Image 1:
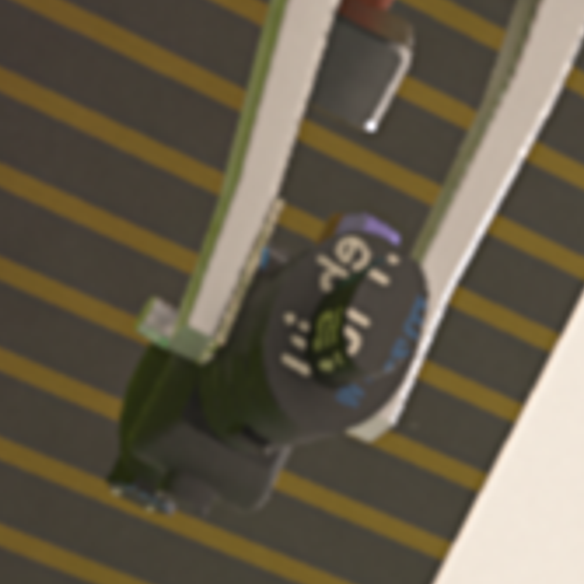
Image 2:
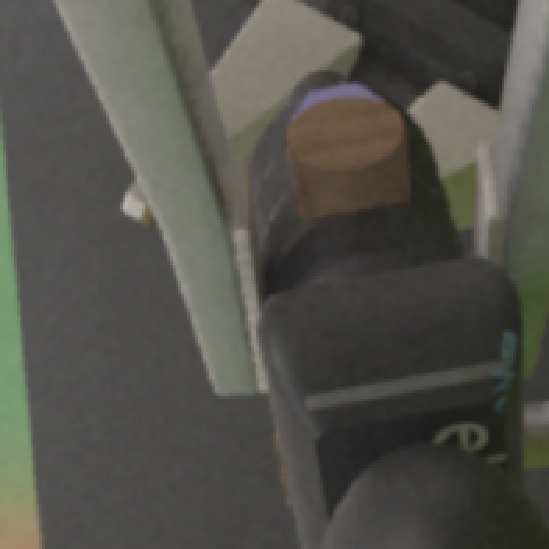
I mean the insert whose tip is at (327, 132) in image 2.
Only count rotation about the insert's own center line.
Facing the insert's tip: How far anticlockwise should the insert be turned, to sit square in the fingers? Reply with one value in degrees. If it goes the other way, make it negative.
+3
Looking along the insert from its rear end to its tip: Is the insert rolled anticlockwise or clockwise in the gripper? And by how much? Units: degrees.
3° anticlockwise
